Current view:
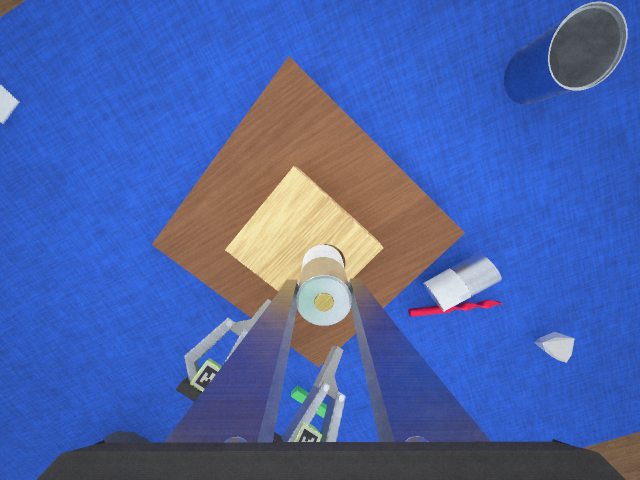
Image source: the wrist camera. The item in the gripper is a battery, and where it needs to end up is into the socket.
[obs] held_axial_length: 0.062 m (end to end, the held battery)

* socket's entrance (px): (325, 263)
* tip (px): (322, 263)
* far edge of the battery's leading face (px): (323, 281)
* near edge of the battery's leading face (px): (322, 244)
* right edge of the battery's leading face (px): (342, 263)
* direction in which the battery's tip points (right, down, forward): [0.00, -0.27, 0.96]
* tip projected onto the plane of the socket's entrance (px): (322, 262)
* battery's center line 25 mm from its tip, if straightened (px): (322, 275)
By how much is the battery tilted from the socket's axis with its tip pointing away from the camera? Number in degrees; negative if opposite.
0
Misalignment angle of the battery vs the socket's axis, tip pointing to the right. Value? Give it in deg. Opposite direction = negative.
-1
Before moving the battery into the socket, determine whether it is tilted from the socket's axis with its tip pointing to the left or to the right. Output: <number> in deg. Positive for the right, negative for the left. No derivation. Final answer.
-1
